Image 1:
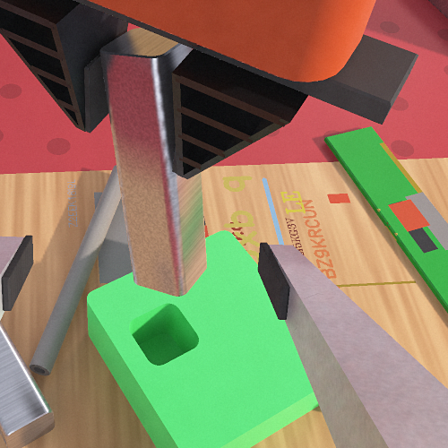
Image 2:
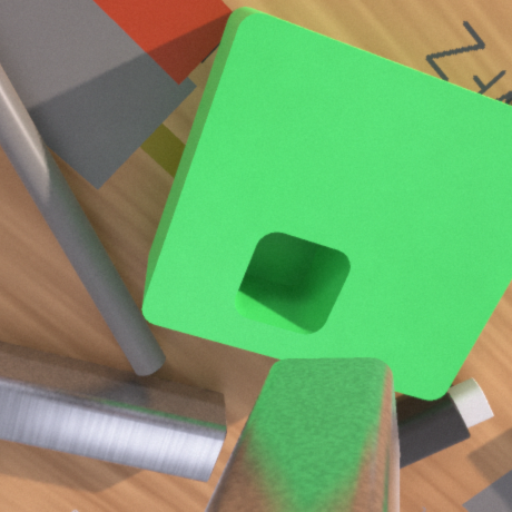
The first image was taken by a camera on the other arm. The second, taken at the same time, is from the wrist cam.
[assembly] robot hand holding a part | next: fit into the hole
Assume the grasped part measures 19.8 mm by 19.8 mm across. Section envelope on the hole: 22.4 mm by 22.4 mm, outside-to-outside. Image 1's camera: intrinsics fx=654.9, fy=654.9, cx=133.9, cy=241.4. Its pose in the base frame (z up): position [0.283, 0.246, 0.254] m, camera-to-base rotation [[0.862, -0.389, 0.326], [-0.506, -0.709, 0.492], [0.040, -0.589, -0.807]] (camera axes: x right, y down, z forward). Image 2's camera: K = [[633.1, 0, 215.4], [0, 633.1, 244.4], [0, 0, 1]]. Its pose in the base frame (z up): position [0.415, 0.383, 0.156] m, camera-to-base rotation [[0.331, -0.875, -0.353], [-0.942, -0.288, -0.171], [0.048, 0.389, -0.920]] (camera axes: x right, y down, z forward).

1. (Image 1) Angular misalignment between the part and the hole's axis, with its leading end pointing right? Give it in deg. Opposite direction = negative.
12

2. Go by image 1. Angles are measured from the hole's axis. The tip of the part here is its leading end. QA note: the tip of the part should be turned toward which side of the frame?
Left

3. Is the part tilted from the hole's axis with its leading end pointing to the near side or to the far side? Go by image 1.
Near side

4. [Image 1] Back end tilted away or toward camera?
away

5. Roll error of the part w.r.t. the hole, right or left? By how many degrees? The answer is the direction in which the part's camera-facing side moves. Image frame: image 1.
29 degrees right

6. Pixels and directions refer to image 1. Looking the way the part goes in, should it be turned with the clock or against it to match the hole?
With it

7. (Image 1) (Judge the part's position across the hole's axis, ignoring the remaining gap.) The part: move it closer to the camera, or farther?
Farther

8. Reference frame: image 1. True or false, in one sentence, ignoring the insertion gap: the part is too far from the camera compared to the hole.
False, it is not too far from the camera.

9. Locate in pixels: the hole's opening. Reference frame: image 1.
[163, 333]

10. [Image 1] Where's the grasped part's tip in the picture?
[170, 274]

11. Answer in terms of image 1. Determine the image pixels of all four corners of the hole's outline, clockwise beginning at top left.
[124, 323], [172, 299], [203, 343], [154, 369]

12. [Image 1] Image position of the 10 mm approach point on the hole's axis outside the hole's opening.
[165, 320]

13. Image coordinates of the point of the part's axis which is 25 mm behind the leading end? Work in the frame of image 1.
[164, 211]

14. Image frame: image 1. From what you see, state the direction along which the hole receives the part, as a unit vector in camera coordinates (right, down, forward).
[-0.04, 0.59, 0.81]

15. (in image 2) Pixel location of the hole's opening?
[292, 285]

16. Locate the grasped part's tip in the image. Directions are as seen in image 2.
[333, 413]

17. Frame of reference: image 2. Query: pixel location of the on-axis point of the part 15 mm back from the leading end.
[322, 465]

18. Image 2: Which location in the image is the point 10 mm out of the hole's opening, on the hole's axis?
[299, 306]

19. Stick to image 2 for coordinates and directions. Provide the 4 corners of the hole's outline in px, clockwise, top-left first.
[263, 226], [357, 256], [318, 338], [228, 313]

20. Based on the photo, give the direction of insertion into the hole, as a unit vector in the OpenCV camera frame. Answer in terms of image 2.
[-0.05, -0.39, 0.92]

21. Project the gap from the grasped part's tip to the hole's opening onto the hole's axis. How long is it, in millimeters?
43.7 mm

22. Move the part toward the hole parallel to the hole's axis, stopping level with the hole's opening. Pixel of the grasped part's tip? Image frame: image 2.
[291, 291]

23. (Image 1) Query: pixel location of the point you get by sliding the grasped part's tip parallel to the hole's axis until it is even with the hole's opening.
[161, 336]
